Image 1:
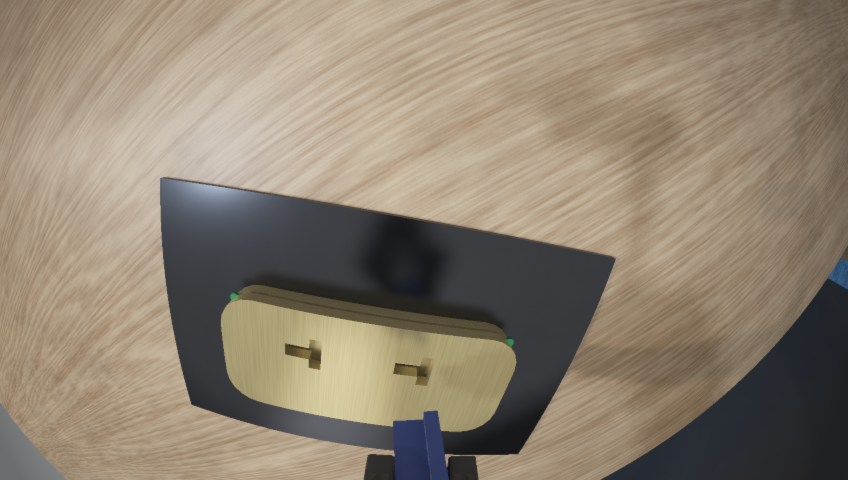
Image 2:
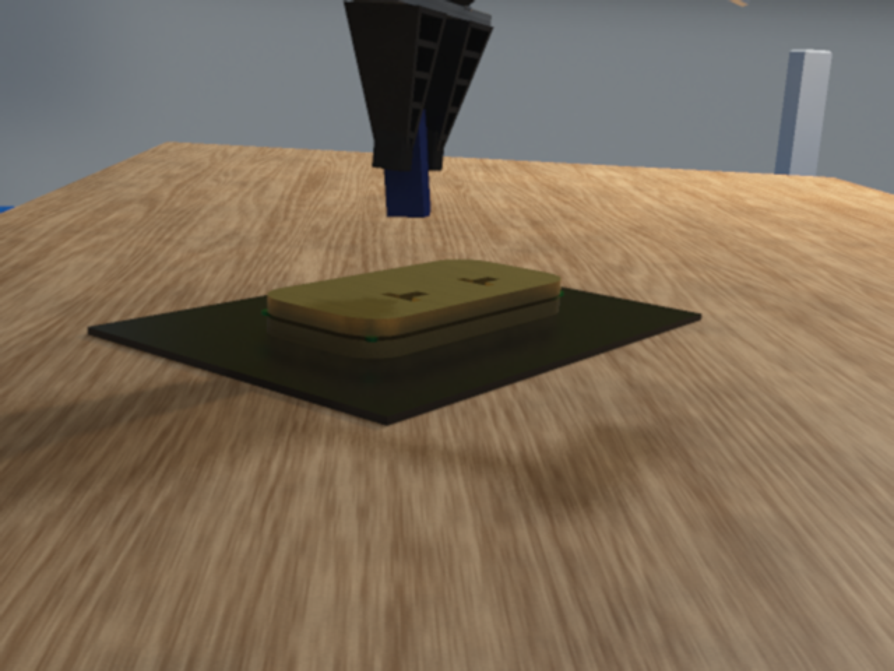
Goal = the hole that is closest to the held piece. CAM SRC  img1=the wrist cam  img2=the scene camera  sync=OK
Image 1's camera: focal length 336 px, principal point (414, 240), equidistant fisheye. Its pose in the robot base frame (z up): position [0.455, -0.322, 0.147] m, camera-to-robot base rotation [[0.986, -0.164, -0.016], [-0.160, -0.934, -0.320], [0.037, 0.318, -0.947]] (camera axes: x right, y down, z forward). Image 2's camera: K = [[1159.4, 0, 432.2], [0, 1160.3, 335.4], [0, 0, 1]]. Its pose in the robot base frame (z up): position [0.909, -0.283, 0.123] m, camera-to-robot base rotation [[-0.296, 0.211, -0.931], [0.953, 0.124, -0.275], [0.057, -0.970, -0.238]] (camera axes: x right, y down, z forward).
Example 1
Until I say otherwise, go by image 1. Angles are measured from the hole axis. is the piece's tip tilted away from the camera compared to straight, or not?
no
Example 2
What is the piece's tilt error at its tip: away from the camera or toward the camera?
The tip is off by 6.3° toward the camera.
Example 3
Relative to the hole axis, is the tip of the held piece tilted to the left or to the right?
Left
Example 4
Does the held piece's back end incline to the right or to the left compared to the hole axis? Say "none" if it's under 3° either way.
none
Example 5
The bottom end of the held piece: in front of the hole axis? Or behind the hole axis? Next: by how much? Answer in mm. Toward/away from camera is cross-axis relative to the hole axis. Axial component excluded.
In front, 0.1 mm
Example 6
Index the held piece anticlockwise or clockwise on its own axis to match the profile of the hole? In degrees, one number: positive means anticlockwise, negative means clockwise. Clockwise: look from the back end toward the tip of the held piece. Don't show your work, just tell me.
-11.3
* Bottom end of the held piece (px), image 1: (414, 424)
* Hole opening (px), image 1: (412, 370)
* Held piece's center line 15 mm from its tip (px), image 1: (417, 454)
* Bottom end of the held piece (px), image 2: (414, 214)
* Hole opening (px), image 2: (410, 295)
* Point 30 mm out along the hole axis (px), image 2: (413, 226)
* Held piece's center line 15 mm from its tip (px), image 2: (412, 179)
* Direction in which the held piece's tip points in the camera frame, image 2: [0.06, 0.97, 0.23]
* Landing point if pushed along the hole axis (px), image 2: (410, 295)
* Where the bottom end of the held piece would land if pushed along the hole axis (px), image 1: (412, 370)
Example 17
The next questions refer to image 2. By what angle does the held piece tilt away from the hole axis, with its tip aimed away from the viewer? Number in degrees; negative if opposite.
-0.8
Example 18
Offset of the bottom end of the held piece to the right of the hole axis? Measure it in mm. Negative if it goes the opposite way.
0.2
